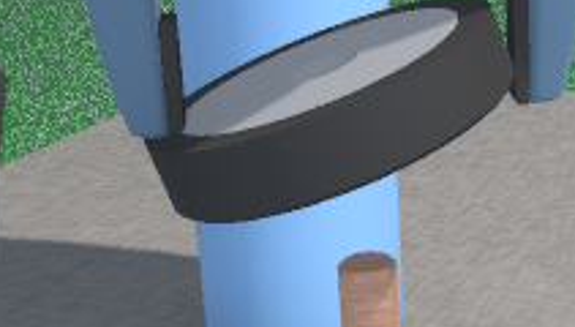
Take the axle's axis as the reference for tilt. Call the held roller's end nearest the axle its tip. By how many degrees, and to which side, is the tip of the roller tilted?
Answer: 18° to the right
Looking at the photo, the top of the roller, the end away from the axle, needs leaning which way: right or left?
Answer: right
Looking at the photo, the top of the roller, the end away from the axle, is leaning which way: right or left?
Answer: left
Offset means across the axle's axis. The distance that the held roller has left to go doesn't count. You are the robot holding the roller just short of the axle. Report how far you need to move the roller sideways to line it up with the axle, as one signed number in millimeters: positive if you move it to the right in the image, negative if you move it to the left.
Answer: +1.4 mm
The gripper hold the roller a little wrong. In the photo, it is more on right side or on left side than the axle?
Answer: Left side
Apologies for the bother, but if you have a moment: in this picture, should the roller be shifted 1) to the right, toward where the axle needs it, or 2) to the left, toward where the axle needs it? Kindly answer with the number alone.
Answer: 1
